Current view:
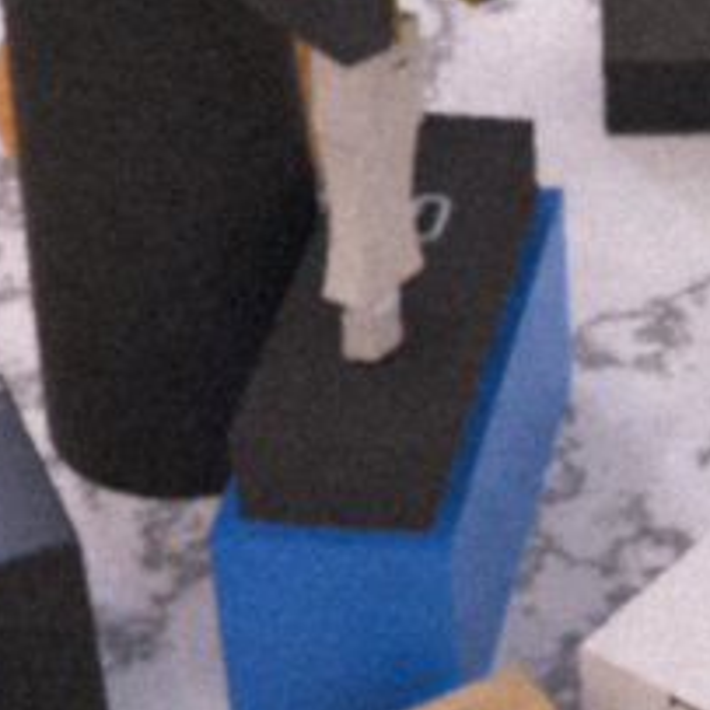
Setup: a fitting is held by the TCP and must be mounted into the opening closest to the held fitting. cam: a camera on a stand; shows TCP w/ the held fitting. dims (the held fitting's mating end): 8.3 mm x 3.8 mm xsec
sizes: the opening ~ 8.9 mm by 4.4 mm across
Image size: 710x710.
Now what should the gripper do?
Tilt the fitting's back end 2.7 degrees left and 6.8 degrees to the near side, pivoting on its tip. Twist it 22.2 degrees counterclockwise, as seen from its back end. Move the fitting 1.4 mm to the far side. Then slide it straight in.
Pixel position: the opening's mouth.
(379, 344)
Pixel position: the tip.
(375, 347)
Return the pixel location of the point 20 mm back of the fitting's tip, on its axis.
(371, 205)
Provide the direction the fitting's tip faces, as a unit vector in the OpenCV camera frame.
[-0.05, 0.90, 0.44]
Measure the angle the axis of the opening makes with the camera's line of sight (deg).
53.3
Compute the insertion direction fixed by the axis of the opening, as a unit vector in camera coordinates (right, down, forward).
[-0.03, 0.84, 0.55]
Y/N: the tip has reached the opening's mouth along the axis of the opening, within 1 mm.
yes
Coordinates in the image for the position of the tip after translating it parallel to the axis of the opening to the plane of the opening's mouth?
(376, 351)
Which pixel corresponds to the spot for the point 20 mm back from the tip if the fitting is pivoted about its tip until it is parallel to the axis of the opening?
(364, 216)
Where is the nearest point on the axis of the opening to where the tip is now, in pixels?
(378, 340)
